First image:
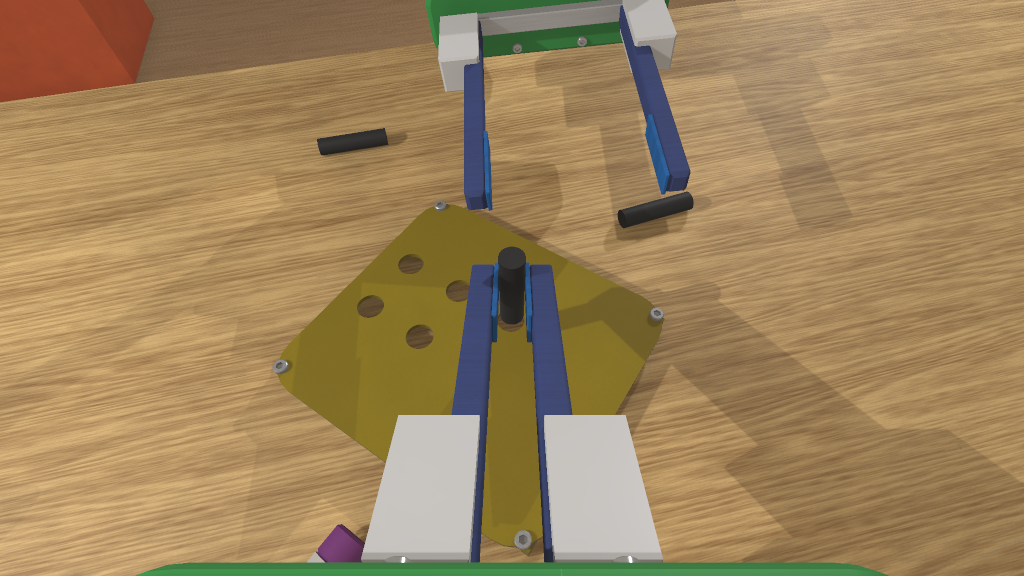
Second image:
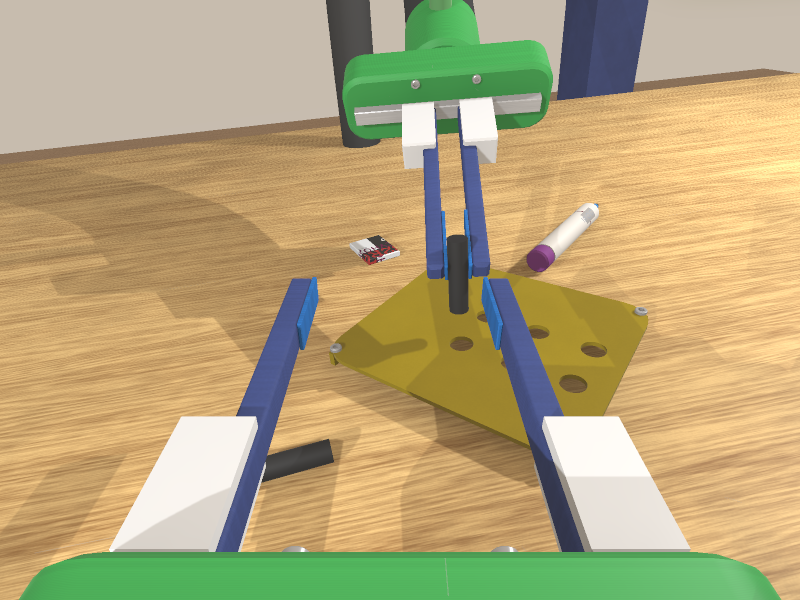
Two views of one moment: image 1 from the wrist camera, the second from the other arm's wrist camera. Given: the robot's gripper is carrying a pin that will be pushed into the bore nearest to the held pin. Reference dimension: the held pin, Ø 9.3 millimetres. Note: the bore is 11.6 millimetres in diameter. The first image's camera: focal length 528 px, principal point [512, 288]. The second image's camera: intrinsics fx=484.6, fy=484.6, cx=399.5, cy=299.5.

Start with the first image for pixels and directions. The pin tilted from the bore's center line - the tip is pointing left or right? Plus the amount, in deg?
1 degree left
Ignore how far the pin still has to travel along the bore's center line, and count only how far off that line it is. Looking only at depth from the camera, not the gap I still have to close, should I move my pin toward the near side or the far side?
Toward the far side.
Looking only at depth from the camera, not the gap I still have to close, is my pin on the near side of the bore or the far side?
It's on the near side.
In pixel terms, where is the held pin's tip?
[512, 314]
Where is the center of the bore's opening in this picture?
[510, 319]
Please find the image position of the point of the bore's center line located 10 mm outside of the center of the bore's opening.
[510, 307]
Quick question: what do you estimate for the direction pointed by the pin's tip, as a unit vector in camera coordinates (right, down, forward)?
[0.00, 0.55, 0.84]
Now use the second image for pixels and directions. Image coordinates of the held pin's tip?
[459, 309]
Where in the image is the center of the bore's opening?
[461, 343]
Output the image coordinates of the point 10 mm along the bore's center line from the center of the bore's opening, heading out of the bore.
[461, 326]
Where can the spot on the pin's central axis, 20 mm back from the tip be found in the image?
[458, 272]
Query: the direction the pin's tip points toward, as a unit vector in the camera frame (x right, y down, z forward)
[0.08, 0.85, 0.51]
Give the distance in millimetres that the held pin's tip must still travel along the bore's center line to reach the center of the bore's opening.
15.5 mm
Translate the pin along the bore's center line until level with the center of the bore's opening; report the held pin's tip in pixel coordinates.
[459, 335]
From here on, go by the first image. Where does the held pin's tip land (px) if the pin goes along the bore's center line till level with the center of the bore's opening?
[512, 333]
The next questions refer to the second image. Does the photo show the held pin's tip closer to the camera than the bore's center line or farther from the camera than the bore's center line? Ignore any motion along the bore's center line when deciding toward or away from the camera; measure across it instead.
Farther
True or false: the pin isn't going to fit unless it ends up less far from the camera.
True
